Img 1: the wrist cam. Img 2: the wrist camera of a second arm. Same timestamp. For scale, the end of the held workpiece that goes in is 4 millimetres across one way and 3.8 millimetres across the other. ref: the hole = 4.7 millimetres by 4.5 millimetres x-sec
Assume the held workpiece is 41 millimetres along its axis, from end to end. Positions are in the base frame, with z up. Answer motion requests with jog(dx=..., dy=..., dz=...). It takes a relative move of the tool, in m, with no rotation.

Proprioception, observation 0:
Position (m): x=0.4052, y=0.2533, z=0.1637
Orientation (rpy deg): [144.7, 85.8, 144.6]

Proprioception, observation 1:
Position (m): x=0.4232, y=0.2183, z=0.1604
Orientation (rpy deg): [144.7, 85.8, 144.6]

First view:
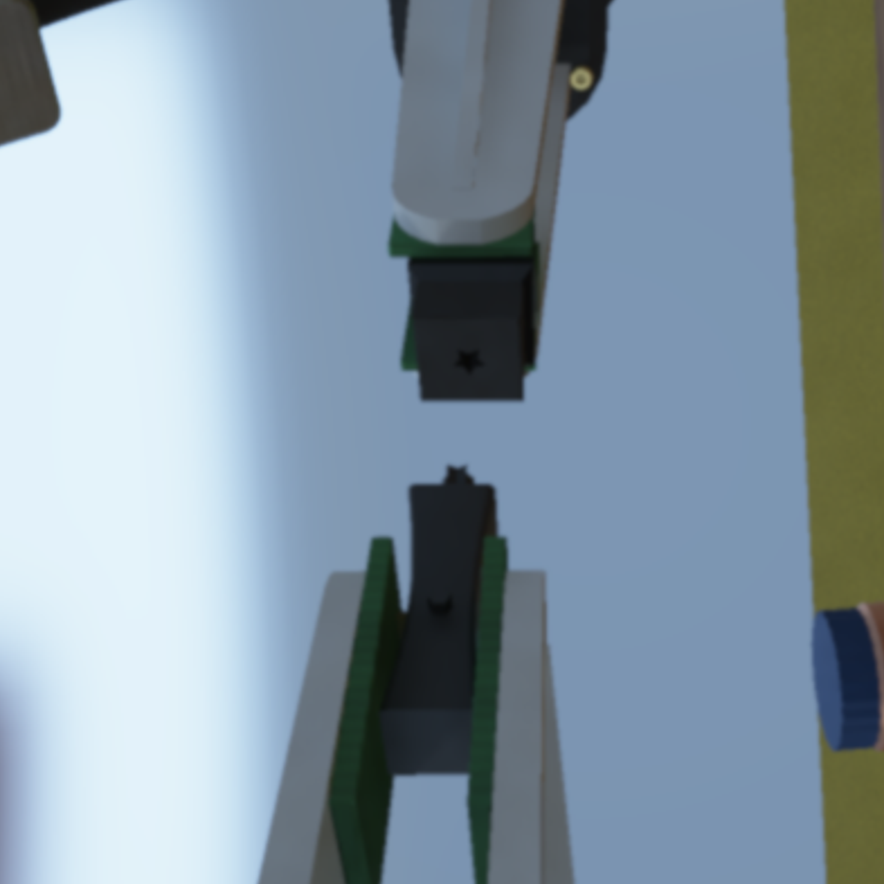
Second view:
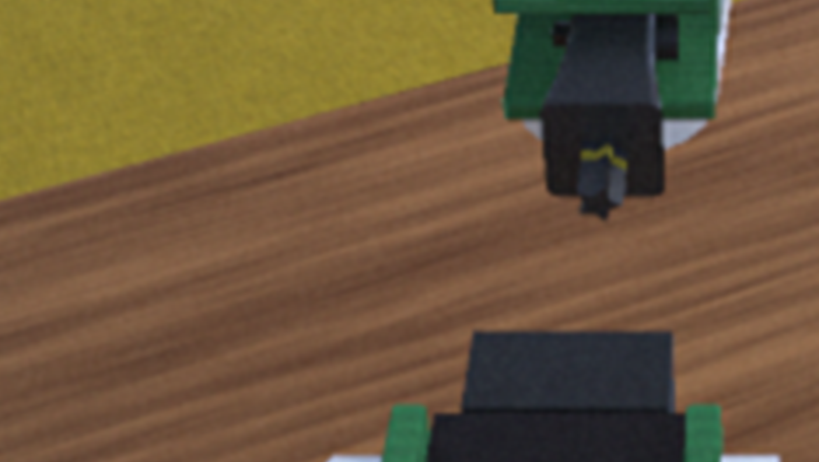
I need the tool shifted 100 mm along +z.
jog(dx=0.0000, dy=0.0000, dz=0.1000)
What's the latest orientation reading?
[144.7, 85.8, 144.6]
